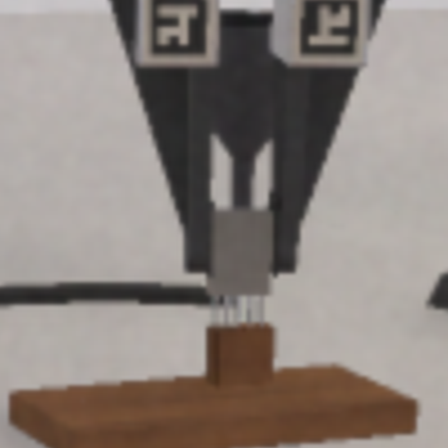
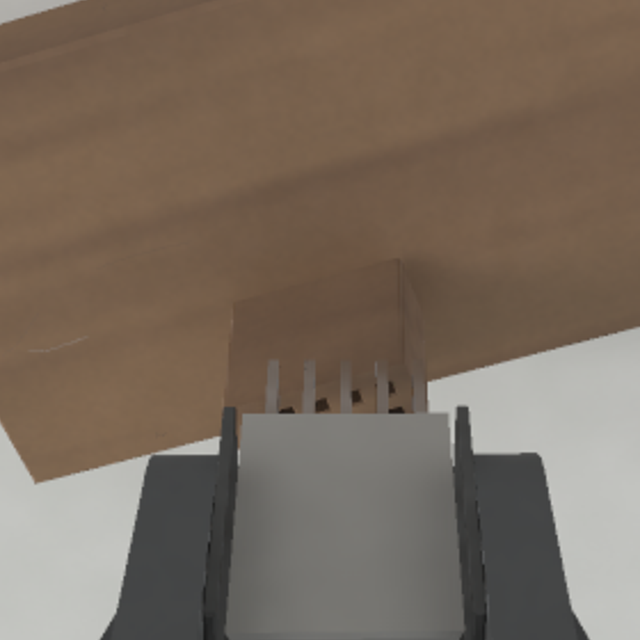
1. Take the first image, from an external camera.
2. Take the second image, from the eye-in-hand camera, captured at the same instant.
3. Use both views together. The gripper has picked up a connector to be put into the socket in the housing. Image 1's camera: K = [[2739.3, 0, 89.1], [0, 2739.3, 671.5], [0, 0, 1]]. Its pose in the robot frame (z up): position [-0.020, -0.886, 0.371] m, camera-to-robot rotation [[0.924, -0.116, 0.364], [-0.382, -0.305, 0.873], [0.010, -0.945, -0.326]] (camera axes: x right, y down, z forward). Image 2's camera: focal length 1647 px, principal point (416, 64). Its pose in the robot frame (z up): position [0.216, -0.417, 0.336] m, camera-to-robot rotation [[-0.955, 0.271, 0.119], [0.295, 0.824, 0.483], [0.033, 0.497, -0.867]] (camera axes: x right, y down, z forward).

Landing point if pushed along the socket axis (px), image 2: (345, 362)
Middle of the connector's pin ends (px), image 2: (345, 377)
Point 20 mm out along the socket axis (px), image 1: (243, 237)
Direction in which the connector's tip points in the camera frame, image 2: [-0.04, -0.51, 0.86]
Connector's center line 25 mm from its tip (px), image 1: (240, 211)
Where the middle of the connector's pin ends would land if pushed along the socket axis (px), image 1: (237, 331)
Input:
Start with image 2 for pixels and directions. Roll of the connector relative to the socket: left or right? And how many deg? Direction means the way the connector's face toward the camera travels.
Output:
Right, 19 degrees
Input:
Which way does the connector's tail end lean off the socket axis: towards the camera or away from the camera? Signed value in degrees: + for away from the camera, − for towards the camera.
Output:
1
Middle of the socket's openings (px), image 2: (326, 419)
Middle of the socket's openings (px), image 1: (241, 326)
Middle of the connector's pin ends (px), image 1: (238, 324)
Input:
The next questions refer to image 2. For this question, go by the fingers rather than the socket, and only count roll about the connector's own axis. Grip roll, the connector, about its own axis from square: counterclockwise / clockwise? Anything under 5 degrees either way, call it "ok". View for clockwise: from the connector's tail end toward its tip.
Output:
ok
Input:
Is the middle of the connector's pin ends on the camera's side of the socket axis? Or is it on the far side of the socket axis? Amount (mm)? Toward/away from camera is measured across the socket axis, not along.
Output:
Camera's side, 5.4 mm
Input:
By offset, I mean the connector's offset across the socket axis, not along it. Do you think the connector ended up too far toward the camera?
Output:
Yes
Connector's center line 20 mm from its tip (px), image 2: (345, 599)
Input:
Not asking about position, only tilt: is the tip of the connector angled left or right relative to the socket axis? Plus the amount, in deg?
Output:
0 degrees
